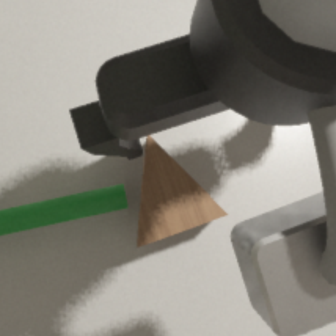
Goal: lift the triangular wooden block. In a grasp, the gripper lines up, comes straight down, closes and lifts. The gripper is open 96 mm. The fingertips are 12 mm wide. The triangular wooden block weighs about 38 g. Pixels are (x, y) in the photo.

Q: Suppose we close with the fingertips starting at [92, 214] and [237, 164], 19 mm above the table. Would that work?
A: Yes
